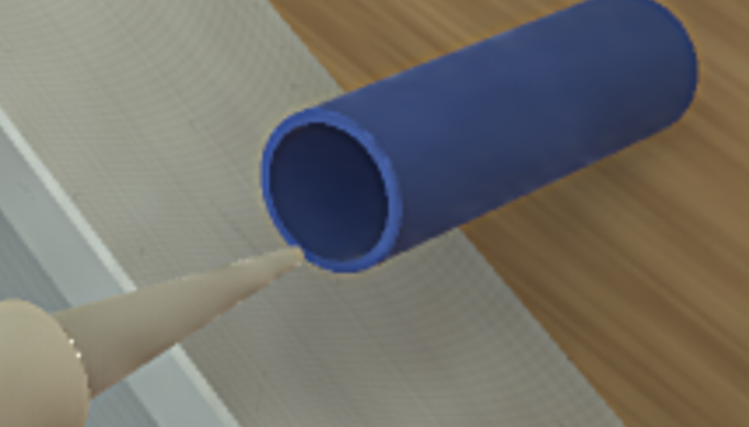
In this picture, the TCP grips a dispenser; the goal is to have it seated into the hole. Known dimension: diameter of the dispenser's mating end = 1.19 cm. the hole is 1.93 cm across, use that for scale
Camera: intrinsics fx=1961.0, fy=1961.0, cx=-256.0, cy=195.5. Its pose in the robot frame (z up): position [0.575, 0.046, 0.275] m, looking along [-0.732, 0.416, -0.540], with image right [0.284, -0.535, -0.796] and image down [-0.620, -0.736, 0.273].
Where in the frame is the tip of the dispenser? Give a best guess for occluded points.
(296, 255)

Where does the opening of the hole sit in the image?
(326, 192)

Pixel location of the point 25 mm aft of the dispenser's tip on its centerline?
(160, 316)

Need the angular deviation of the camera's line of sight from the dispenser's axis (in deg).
43 degrees

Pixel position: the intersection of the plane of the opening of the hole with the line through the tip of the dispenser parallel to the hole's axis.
(378, 218)

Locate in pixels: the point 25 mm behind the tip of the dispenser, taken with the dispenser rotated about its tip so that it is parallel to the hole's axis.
(160, 316)

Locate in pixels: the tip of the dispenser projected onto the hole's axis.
(244, 227)

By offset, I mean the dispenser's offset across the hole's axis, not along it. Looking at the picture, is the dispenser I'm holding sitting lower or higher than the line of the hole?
lower

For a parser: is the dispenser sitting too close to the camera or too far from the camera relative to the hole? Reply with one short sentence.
It is too close to the camera.

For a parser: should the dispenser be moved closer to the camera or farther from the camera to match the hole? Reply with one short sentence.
It should be moved farther from the camera.

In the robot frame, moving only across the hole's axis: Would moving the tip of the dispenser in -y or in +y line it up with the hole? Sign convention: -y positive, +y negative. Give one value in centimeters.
-0.8

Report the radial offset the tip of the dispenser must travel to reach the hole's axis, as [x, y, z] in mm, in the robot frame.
[-3.6, 7.5, 0.0]

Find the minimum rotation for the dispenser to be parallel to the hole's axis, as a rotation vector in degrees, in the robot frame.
[0, 0, 0]

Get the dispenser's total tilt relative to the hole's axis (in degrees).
0 degrees
